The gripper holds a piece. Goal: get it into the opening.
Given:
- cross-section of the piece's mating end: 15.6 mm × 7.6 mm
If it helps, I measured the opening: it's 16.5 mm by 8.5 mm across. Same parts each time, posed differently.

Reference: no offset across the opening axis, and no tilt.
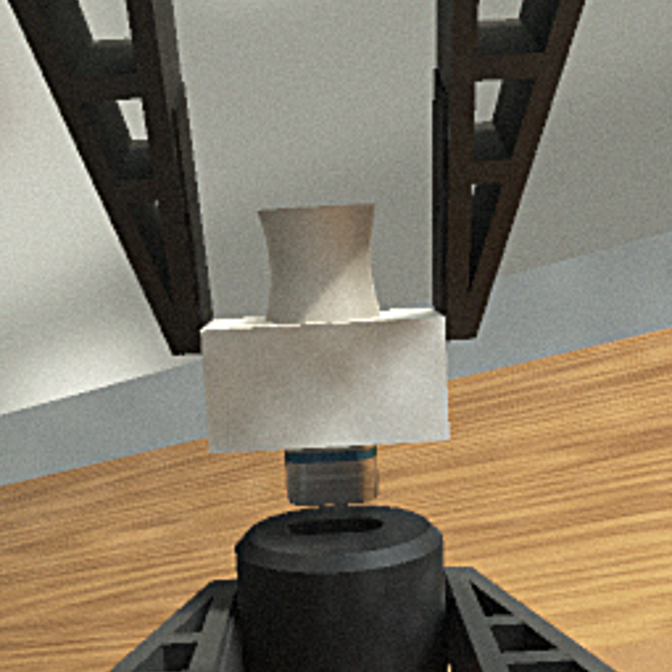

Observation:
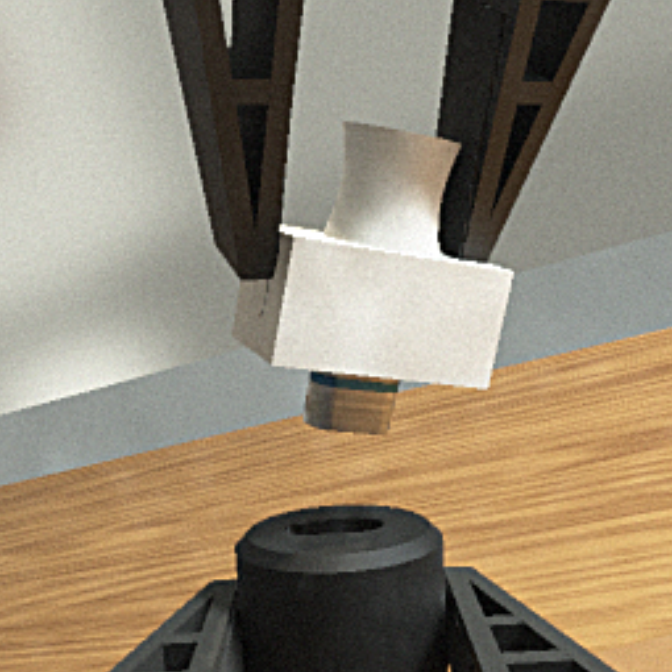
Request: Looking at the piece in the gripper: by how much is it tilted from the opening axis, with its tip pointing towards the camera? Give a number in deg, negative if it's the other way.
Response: -3.6
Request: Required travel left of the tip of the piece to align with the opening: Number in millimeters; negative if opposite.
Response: 2.8
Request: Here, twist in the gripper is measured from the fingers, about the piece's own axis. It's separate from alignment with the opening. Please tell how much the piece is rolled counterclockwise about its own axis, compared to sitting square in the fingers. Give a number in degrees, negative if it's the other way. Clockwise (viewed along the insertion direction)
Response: -1.8

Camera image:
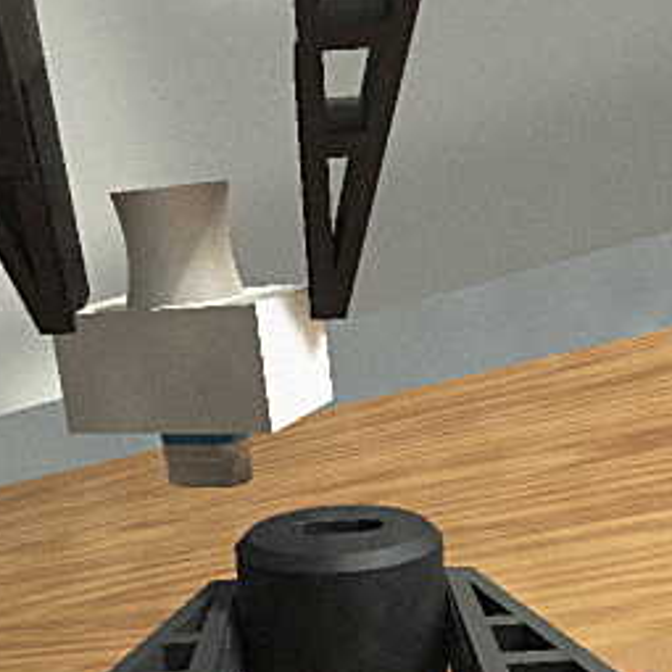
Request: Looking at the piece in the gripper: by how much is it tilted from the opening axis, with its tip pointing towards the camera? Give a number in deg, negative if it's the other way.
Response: -3.0
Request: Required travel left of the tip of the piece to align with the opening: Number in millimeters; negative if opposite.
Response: -20.4
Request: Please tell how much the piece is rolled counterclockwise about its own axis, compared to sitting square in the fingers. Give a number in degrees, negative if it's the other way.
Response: -24.6

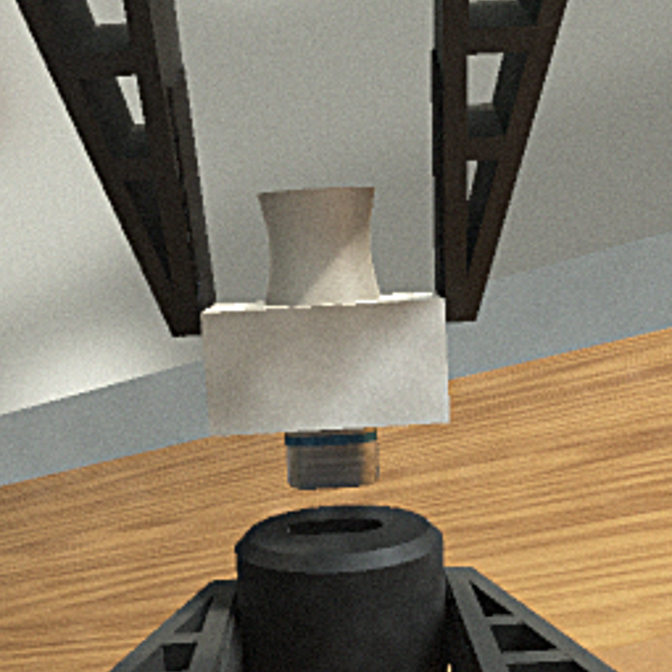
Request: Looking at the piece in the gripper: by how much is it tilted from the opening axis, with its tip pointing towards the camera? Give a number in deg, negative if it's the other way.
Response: 0.2
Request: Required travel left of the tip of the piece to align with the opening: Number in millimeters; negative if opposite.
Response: 0.3
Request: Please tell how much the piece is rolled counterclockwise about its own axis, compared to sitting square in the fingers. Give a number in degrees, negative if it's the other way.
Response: 2.5

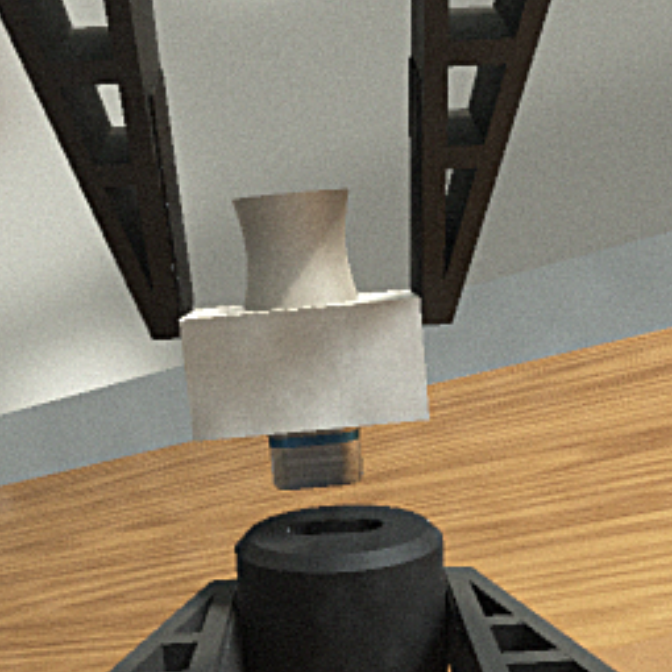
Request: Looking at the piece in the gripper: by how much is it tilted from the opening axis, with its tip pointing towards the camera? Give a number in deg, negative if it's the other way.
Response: -0.5
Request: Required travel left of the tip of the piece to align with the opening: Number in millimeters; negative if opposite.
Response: -2.3
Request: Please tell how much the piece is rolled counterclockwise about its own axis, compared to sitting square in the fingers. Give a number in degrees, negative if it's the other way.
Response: 0.0

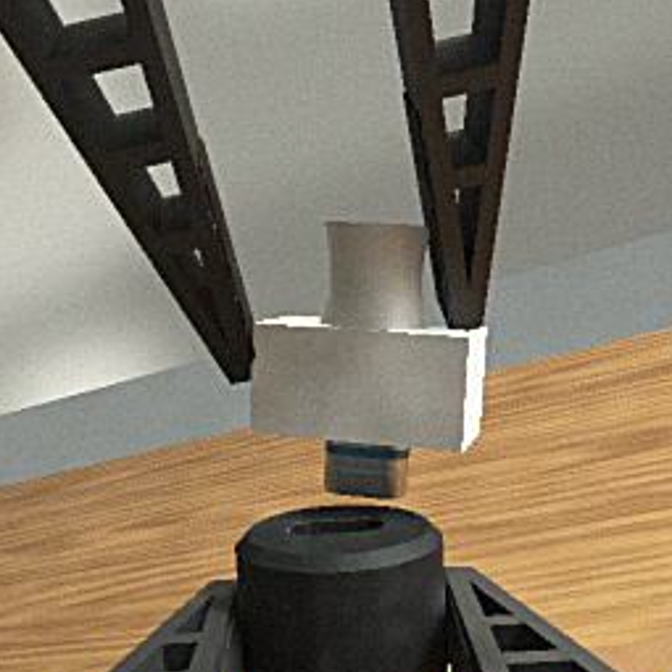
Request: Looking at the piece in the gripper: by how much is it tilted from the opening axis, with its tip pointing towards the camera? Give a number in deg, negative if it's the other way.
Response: 0.5
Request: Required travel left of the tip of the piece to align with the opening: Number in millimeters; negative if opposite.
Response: 5.7
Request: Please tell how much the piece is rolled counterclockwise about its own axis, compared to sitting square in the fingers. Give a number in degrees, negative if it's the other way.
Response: -15.5

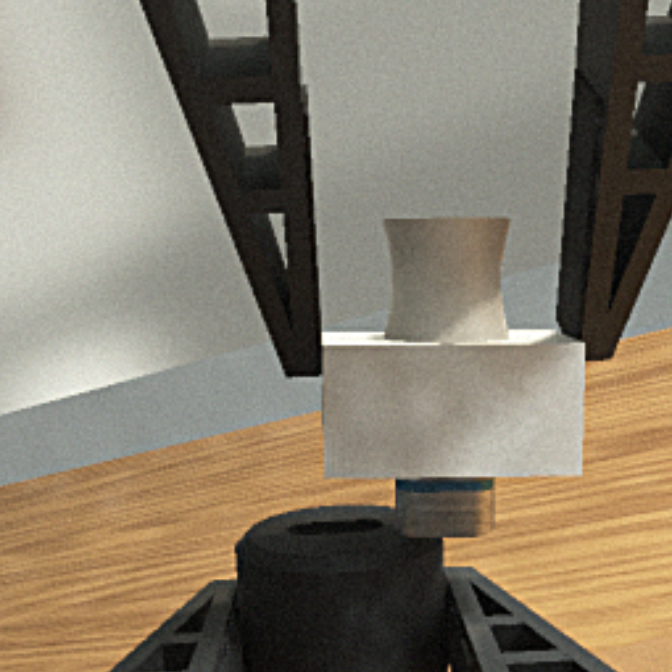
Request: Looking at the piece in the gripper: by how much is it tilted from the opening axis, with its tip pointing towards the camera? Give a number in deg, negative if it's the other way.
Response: 0.1
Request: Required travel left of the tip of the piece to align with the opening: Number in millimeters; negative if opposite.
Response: 18.1
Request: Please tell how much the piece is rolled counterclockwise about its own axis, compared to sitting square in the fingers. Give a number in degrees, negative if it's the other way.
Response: 0.0

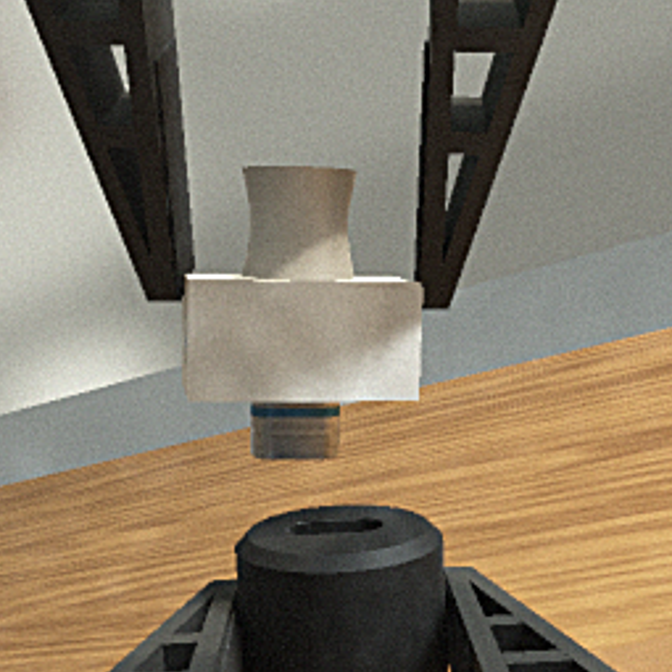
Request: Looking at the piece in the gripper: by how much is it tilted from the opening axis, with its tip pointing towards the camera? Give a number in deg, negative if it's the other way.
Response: -0.4
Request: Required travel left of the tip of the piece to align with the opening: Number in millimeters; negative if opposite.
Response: -6.1
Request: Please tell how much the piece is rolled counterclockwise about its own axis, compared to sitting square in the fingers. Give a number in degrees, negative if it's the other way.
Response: 14.4
